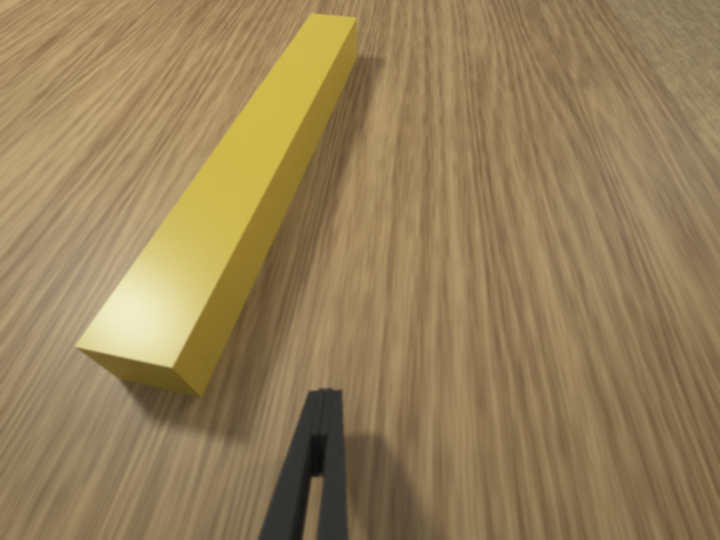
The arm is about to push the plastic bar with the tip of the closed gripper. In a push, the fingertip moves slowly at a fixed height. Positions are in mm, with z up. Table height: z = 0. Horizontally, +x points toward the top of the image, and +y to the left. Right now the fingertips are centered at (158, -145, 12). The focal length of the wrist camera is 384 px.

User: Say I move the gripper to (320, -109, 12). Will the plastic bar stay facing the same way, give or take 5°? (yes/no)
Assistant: yes
